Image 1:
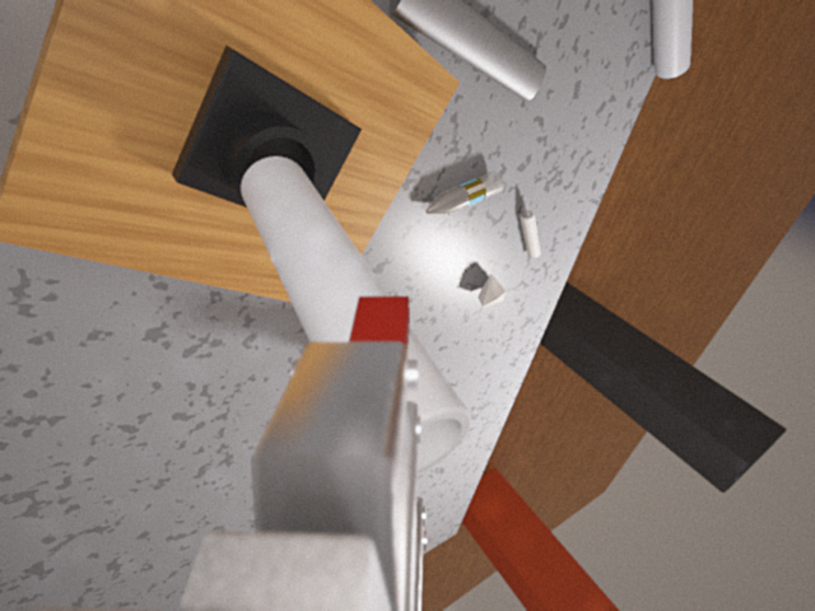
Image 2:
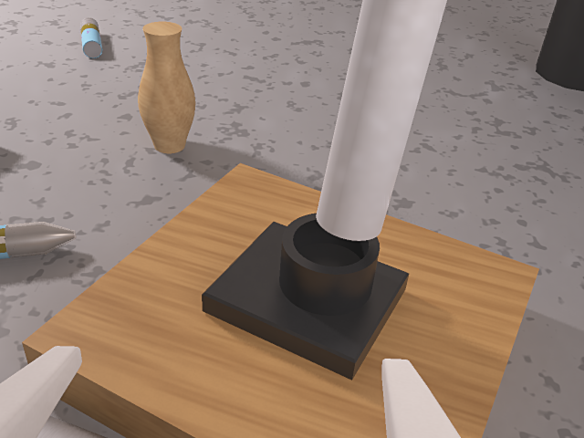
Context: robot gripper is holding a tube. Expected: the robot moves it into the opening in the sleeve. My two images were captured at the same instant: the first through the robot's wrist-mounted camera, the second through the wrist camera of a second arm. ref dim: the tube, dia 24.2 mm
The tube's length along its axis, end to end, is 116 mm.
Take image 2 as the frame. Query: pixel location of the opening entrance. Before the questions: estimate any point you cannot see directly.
(330, 241)
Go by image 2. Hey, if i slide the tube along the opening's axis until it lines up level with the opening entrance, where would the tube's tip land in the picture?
(346, 239)
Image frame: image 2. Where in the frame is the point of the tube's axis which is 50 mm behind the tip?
(381, 91)
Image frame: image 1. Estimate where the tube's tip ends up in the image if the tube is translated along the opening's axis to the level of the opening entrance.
(266, 179)
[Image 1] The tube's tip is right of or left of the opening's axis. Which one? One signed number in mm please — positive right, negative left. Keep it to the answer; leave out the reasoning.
-5.9
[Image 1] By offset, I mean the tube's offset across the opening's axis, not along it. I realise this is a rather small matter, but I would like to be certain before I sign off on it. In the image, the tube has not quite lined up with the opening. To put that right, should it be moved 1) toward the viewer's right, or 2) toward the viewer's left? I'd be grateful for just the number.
1
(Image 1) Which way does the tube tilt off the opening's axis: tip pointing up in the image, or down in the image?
up
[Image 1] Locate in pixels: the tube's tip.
(275, 187)
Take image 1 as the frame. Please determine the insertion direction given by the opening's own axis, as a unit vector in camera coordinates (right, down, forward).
[-0.55, -0.54, 0.63]
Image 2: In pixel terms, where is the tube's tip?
(348, 221)
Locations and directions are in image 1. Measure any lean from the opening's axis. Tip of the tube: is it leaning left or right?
Right.
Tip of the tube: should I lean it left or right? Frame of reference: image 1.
Left.
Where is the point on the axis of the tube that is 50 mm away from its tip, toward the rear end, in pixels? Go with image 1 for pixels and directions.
(319, 266)
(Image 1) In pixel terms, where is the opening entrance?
(281, 174)
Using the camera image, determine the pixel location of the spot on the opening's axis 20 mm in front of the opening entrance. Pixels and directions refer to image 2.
(336, 197)
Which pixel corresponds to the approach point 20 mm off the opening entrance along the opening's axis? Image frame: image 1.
(302, 194)
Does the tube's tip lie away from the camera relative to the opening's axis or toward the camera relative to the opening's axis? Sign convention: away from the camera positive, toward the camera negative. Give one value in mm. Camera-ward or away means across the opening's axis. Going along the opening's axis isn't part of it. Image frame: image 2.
2.3
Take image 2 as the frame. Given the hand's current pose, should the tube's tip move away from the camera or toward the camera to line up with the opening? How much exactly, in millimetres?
toward, 2.3 mm
